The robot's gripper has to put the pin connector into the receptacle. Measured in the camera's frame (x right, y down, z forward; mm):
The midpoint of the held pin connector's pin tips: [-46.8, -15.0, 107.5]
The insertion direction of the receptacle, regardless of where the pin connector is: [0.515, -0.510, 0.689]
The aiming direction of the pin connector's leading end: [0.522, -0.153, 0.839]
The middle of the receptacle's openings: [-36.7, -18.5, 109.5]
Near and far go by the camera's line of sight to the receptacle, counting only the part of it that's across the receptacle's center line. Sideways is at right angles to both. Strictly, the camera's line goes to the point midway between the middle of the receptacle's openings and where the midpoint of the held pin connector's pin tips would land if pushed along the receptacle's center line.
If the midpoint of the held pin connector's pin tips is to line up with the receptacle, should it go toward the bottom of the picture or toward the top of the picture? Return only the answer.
Down
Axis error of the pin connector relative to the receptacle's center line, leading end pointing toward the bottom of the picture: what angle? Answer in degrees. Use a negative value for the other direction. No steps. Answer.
20
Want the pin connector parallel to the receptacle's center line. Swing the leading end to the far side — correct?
No
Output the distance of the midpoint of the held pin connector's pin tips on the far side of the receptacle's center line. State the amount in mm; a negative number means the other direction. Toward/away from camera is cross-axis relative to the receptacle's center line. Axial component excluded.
7
